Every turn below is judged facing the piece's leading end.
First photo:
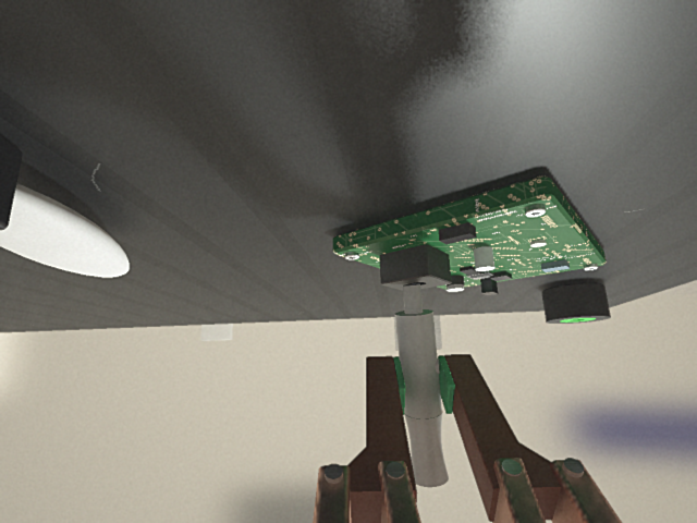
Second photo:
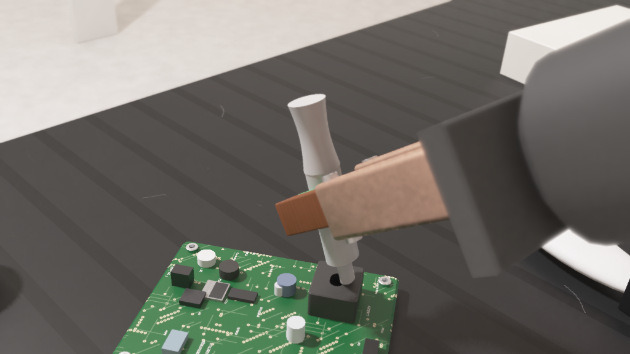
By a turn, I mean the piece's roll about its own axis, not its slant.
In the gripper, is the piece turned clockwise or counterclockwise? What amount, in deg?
17° clockwise
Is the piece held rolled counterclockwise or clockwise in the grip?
clockwise
